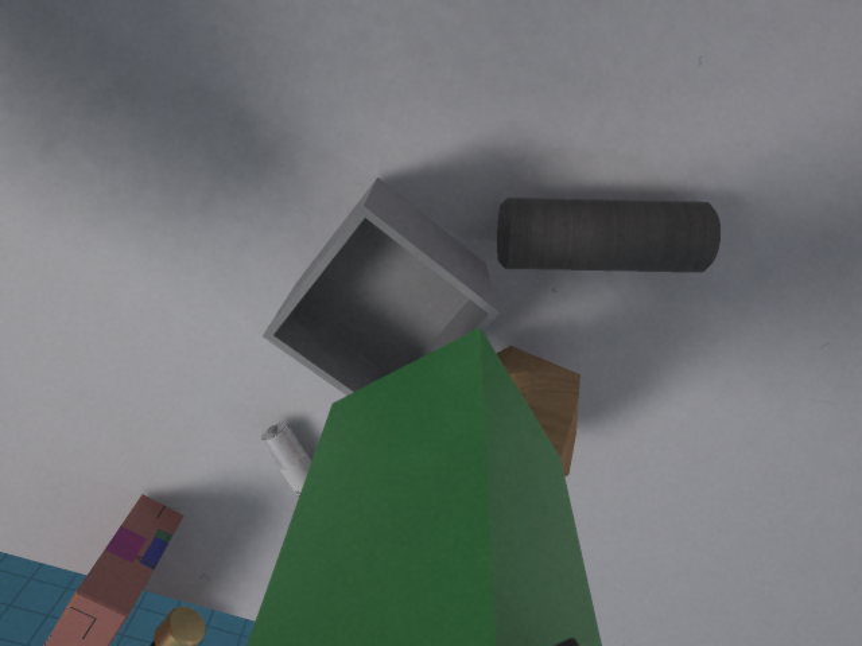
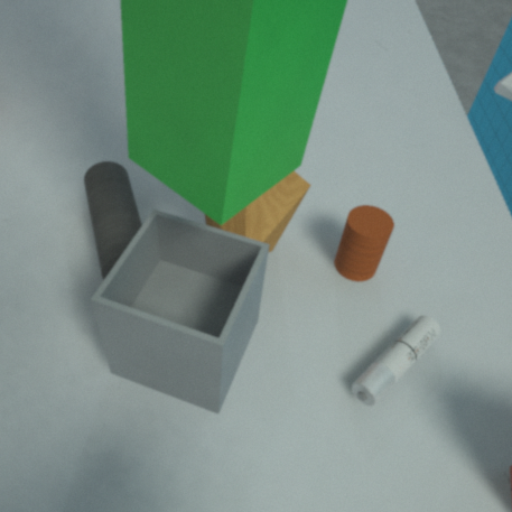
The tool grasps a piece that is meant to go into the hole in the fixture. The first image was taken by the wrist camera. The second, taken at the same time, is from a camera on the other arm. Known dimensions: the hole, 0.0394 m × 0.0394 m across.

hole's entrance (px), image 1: (380, 324)
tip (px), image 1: (447, 431)
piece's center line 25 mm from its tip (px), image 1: (444, 503)
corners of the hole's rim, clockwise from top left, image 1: (365, 217), (488, 313), (393, 420), (273, 335)
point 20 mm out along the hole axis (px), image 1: (374, 355)
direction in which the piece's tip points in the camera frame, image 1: [0.05, -0.40, 0.91]
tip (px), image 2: (216, 161)
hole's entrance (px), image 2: (184, 270)
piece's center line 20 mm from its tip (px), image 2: (223, 105)
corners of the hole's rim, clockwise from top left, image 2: (156, 214), (261, 246), (219, 338), (99, 296)
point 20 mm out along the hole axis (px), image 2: (183, 226)
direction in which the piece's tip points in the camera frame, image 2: [-0.11, 0.61, 0.78]
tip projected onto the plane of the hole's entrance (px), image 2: (214, 225)
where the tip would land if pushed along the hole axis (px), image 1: (445, 378)
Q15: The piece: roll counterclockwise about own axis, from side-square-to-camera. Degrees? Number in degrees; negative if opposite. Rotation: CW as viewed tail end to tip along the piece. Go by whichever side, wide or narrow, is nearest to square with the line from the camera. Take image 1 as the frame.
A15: 32
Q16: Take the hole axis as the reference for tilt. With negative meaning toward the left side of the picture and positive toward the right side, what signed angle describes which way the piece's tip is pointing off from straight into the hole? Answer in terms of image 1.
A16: +2°
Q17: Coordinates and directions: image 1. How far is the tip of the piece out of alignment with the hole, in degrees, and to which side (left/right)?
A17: 2 degrees, right
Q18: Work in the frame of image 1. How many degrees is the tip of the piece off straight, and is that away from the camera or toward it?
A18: 3°, toward the camera
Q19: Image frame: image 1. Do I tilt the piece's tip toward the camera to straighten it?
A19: No.
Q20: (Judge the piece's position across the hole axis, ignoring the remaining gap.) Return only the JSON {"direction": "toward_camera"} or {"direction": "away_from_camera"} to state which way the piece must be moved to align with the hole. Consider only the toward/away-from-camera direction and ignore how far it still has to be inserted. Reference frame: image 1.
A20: {"direction": "toward_camera"}
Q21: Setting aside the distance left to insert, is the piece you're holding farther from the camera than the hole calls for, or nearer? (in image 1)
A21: Farther
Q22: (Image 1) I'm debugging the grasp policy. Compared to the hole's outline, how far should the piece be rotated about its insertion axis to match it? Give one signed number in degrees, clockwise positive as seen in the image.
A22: -20°
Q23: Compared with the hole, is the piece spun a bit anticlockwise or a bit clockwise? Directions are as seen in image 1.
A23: clockwise
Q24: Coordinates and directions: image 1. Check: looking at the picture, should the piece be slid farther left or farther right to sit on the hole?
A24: Farther left
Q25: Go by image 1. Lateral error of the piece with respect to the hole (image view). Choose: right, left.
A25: Right
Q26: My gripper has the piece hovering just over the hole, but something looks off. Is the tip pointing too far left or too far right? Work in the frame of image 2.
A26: Too far left.
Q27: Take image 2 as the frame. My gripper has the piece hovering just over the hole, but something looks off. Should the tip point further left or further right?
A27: Further right.
